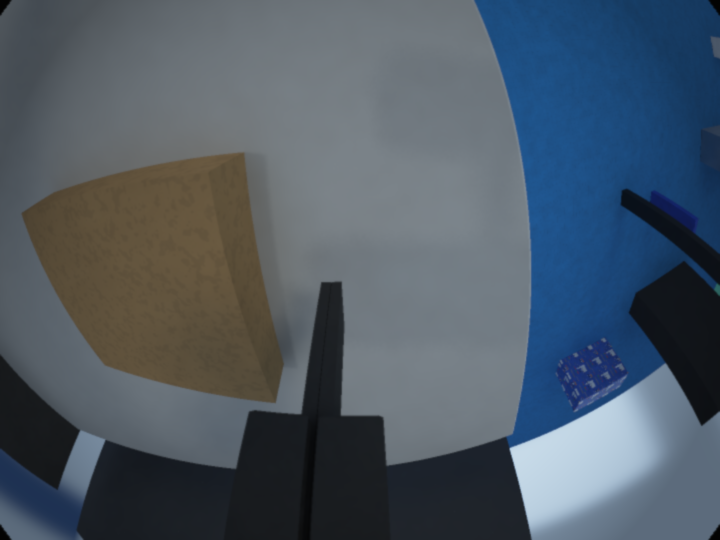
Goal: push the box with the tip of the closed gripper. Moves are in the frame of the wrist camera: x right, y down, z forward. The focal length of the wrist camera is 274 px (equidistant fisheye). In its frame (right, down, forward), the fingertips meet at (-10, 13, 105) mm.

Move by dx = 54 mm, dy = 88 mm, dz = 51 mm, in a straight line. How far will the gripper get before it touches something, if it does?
All the way

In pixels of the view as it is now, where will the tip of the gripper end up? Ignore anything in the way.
(426, 424)

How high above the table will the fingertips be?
30 mm
